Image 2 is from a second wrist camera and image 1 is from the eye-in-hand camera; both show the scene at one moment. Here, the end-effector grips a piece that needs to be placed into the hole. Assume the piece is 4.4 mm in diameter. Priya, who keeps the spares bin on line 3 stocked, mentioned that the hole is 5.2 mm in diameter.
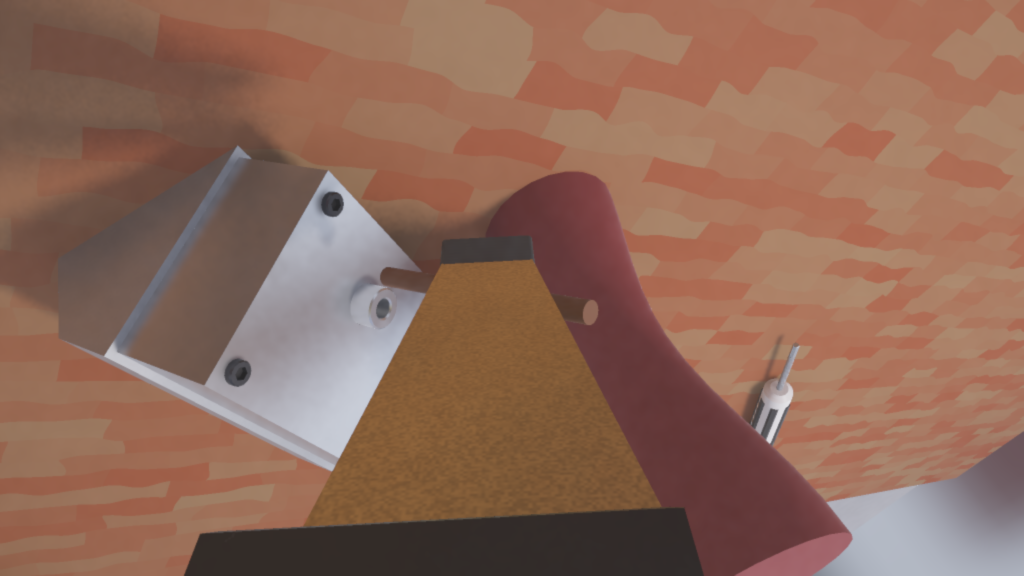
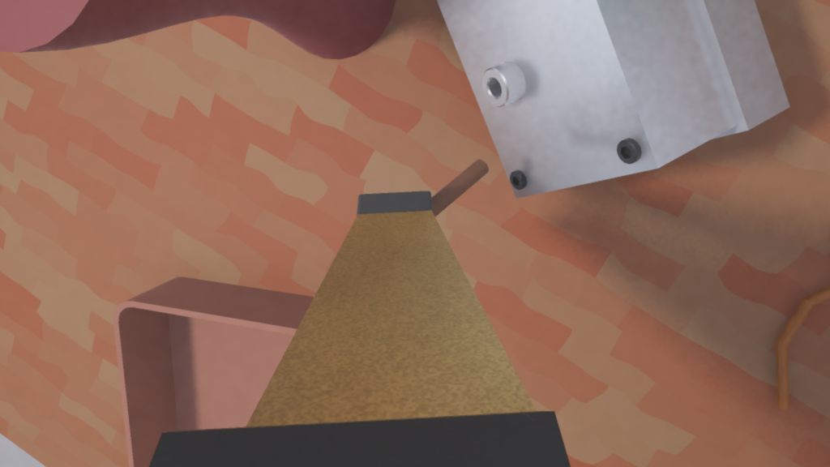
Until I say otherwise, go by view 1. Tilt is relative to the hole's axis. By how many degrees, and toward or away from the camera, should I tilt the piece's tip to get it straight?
12.8 degrees, toward the camera.
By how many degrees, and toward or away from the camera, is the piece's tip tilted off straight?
12.8 degrees, away from the camera.
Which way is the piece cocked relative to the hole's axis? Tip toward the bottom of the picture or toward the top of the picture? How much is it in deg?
1.5° down
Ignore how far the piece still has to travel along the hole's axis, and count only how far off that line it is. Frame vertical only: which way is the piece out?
Toward the top
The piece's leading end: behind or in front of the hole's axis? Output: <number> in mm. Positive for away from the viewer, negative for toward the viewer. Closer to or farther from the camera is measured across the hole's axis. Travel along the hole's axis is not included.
-16
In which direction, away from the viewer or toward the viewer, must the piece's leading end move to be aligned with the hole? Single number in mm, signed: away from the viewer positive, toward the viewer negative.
16
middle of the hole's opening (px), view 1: (384, 308)
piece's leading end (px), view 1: (387, 276)
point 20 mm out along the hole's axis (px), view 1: (448, 325)
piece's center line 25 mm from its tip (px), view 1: (464, 290)
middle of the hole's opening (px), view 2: (494, 88)
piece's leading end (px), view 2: (482, 166)
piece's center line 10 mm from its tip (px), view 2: (457, 187)
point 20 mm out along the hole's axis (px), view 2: (433, 111)
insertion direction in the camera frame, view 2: [0.81, -0.40, 0.42]
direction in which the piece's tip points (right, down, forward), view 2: [0.69, -0.59, 0.43]
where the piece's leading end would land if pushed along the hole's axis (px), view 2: (514, 151)
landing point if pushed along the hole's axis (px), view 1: (349, 267)
